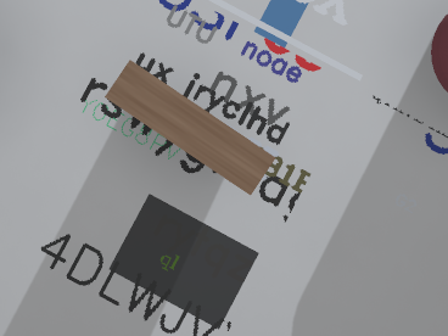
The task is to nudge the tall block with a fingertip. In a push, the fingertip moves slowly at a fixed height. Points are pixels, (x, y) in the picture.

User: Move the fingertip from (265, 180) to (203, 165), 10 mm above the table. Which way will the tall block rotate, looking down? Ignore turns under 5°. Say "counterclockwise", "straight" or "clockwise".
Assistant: clockwise
